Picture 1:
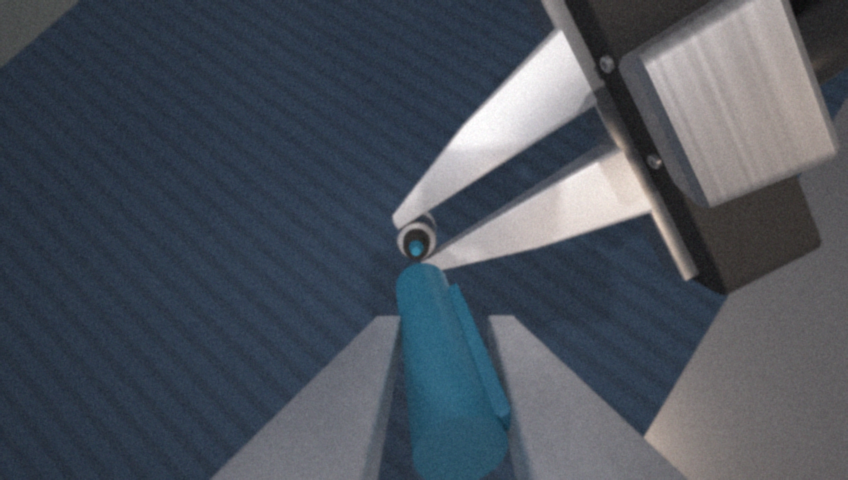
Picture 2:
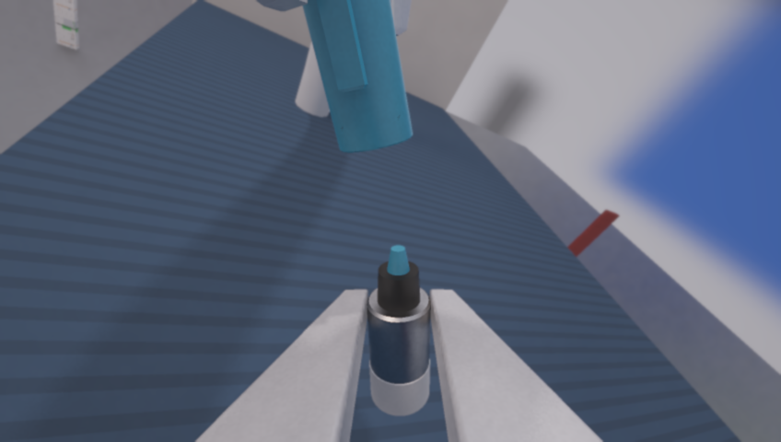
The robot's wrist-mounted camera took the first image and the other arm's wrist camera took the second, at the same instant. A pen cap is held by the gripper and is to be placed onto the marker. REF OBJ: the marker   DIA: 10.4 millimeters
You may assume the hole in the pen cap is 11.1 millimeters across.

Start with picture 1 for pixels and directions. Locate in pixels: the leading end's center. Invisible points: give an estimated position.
[421, 285]

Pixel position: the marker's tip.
[415, 251]

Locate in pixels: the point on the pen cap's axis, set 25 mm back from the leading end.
[435, 341]

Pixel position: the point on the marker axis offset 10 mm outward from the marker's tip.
[415, 260]

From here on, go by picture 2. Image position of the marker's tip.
[398, 248]

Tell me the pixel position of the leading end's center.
[376, 142]

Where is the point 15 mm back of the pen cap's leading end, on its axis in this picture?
[358, 59]

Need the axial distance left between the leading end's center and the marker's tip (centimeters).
2.32 cm

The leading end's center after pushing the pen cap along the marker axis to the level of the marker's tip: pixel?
[380, 248]

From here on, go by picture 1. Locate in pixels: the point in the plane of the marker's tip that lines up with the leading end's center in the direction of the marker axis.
[422, 260]

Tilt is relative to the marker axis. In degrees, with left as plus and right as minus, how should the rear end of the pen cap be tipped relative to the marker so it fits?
+8°

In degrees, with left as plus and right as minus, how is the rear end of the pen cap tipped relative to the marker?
-8°

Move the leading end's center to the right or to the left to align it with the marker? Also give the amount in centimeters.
Left, 0.24 cm

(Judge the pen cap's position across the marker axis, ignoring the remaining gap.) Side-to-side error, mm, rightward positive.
2.4 mm

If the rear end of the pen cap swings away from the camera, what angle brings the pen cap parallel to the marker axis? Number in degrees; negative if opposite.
-7

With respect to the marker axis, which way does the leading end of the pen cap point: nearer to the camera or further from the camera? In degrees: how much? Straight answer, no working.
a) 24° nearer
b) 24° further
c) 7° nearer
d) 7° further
c

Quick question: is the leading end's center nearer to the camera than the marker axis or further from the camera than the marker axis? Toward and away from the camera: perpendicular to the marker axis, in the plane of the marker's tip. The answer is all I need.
Further

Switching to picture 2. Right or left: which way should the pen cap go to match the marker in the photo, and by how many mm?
Right, 3.9 mm

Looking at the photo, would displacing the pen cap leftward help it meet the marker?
No
